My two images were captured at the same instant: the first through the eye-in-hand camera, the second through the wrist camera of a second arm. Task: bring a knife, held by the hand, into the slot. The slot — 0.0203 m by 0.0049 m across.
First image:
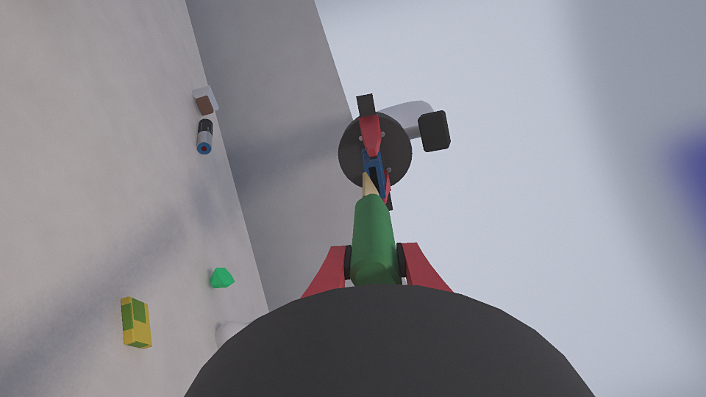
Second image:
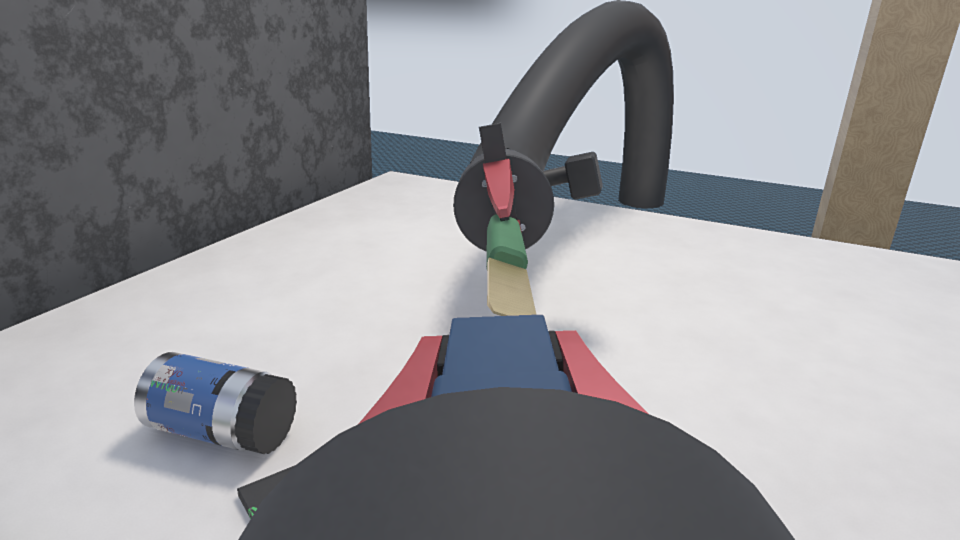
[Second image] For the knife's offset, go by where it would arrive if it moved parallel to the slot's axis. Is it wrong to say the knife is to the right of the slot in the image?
No

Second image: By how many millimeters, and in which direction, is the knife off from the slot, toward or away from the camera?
2.0 mm away from the camera
